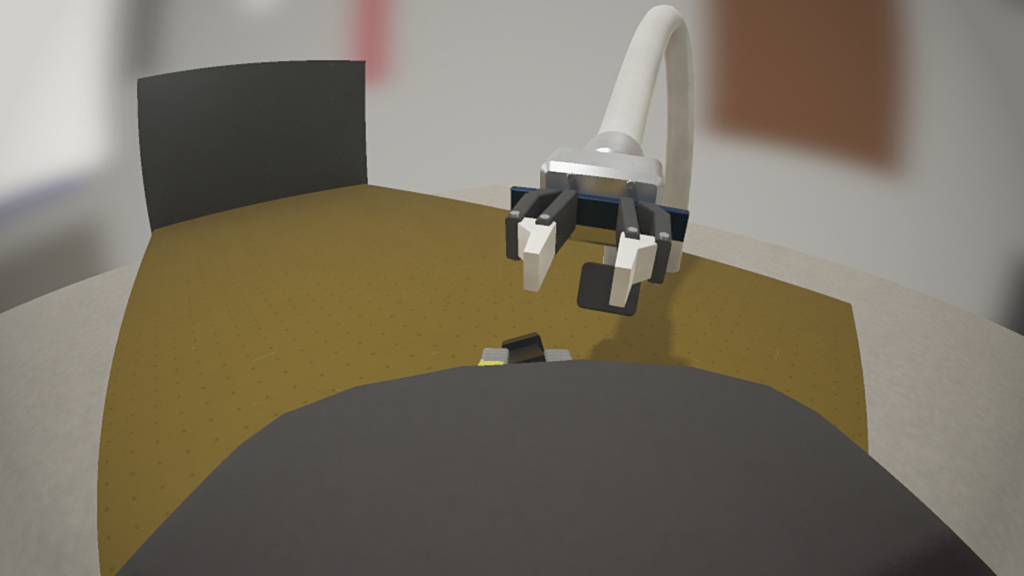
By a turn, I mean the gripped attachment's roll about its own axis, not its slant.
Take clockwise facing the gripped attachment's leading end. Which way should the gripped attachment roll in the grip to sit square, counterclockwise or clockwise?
counterclockwise
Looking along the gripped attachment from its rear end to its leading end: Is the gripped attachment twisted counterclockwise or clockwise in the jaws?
counterclockwise
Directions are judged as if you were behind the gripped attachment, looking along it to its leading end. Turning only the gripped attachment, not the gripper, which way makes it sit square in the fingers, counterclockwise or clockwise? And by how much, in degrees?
clockwise, 16.9°
